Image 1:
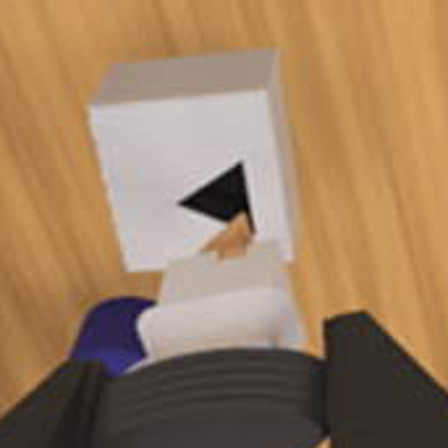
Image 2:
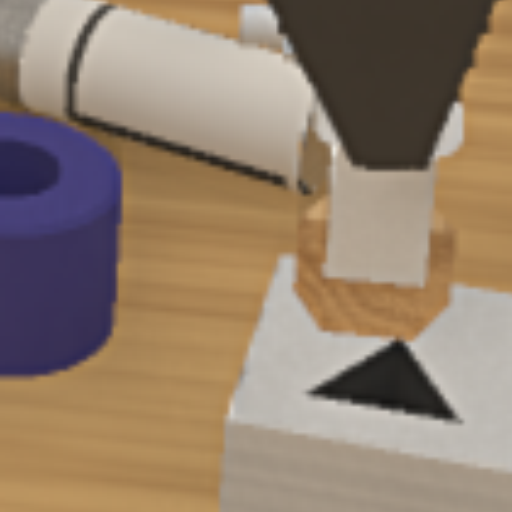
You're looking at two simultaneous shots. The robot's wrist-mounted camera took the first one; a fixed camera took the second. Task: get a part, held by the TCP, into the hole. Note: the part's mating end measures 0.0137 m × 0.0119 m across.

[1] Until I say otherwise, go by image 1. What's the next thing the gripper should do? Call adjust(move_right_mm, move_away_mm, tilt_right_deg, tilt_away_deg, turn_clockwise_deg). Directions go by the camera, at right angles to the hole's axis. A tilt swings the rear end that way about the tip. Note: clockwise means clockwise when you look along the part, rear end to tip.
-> adjust(-3.0, -1.3, -2, 1, 7)
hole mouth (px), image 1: (224, 200)
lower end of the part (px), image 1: (235, 237)
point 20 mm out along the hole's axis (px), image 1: (207, 270)
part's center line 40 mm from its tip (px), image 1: (209, 409)
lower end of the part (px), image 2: (367, 321)
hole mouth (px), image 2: (388, 384)
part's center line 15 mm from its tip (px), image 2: (380, 180)
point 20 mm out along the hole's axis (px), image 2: (407, 195)
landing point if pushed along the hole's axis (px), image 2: (360, 394)
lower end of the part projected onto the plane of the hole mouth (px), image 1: (241, 211)
